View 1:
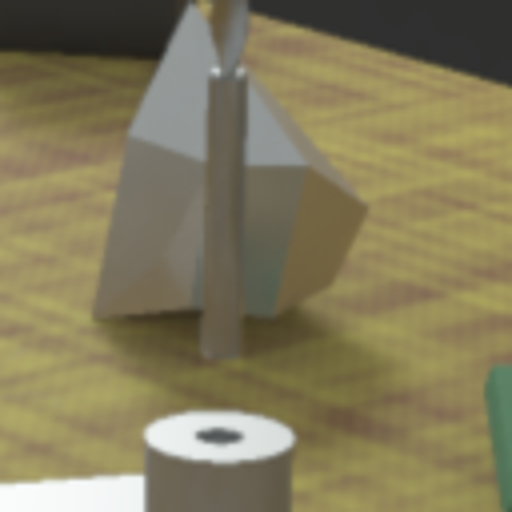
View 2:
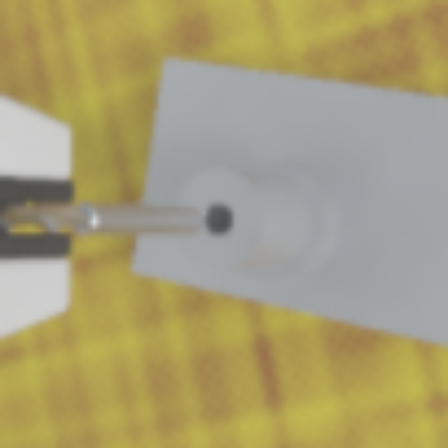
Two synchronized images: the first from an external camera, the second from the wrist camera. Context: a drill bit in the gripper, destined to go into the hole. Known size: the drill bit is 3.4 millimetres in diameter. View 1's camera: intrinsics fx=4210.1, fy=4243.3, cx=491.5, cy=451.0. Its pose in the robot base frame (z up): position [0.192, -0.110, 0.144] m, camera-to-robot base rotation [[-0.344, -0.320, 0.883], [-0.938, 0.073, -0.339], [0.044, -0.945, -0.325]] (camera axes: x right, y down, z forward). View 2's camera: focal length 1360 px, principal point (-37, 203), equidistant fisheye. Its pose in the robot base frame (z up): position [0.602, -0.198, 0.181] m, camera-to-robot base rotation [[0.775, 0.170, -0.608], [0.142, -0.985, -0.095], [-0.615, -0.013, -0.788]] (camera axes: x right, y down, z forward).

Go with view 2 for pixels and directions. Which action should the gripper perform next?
It's lined up and straight, so push it straight in.
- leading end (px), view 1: (222, 354)
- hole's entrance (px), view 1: (219, 436)
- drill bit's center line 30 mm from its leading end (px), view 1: (229, 12)
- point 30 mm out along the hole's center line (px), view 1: (227, 98)
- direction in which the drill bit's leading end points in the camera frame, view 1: [-0.04, 0.94, 0.33]
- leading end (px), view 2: (192, 220)
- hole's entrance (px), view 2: (218, 219)
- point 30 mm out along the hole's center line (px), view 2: (92, 218)
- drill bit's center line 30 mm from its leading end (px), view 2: (55, 218)
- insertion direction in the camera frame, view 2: [0.62, 0.01, 0.79]
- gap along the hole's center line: 7 mm
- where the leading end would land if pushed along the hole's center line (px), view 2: (219, 220)
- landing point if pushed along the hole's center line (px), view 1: (220, 435)
